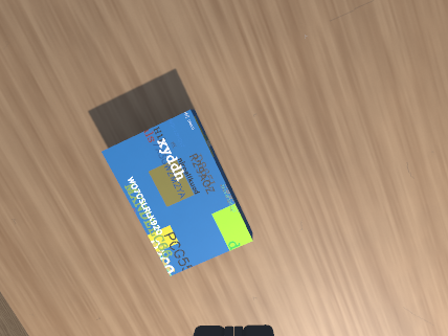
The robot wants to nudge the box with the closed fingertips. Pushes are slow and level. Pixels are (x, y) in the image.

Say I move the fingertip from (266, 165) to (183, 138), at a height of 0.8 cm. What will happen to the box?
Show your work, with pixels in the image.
In the image, it goes mostly left.
The center of mass is at (182, 194).
The push's line passes above the center of mass.
Pushing left, above the center of mass, turns it counterclockwise.
Answer: It slides, and turns counterclockwise by about 30° (seen from above).
